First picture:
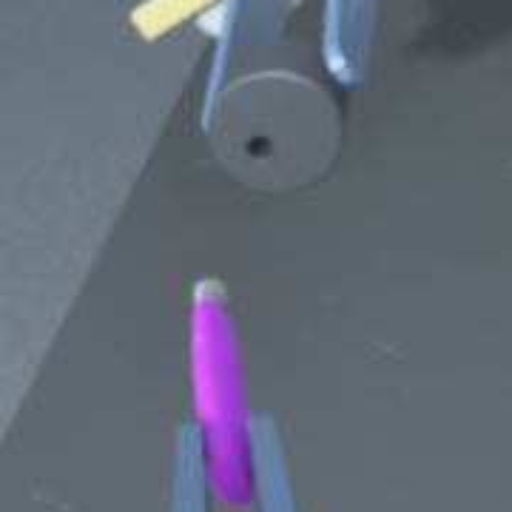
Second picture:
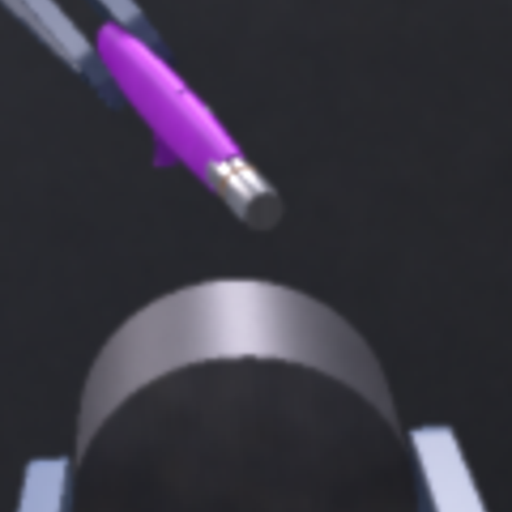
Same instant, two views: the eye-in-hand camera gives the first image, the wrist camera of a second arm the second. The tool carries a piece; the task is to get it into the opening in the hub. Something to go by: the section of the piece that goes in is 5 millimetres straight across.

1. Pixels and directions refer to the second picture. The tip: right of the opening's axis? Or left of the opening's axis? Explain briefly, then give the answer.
Tip at (263, 211), opening at (281, 428)
Gap along the axis ≈ 50.3 mm
Pushed straight in, it lands at (298, 402)
Its miss has a component of 20.6 px right
Scale that way ≈ 11.65 px/mm
Offset = 20.6 / 11.65 = 1.8 mm
Answer: right

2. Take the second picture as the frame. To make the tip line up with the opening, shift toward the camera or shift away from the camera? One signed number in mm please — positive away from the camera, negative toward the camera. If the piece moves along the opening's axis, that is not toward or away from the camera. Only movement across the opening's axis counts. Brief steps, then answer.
The second picture: tip at (263, 211), opening at (281, 428)
The first picture: tip at (210, 293), opening at (259, 148)
Let g be the gap along the axis, d the offset away from the second picture's camera, and s the offset to the right in the second picture
s ≈ 1.8 mm
In the second picture it looks 24.2 mm out along the axis: 0.44 g - 0.9 d + 0.01 s = 24.2
In the first picture it looks 24.3 mm out along the axis: 0.49 g + 0.66 d + 0.56 s = 24.3
Solving: g = 50.5 mm, d = -2.2 mm
Answer: 2.2

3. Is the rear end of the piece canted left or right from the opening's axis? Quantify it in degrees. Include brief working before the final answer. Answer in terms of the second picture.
Tip at (263, 211)
50 mm back along its center line: (132, 68)
If it were straight, that would be at (242, 94)
The difference has a component of 103.2 px left
At about 7.2 px/mm, that's 103.2 / 7.2 = 14.3 mm
Its rear end leans asin(14.3 / 50) = 17° that way, so its tip points right
Answer: left, 17 deg

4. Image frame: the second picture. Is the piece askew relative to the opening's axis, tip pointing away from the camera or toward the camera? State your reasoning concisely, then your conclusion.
Tip at (263, 211)
50 mm back along its center line: (132, 68)
If it were straight, that would be at (242, 94)
The difference has a component of 49.2 px toward the camera
At about 6.95 px/mm, that's 49.2 / 6.95 = 7.1 mm
Its rear end leans asin(7.1 / 50) = 8° that way, so its tip points away from the camera
Answer: away
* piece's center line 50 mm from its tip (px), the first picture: (226, 439)
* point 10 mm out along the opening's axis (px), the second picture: (274, 379)
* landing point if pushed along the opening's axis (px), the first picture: (246, 143)

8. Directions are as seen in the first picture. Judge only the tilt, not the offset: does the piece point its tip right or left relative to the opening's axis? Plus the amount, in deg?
left, 7 deg
